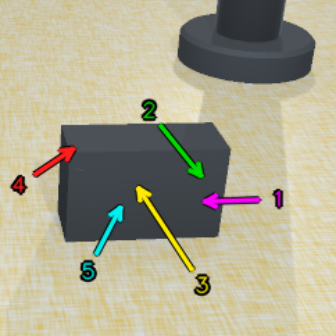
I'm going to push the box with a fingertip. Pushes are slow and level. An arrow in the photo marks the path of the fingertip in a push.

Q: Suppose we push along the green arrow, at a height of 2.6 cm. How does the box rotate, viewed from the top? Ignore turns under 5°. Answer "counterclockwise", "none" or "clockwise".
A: clockwise
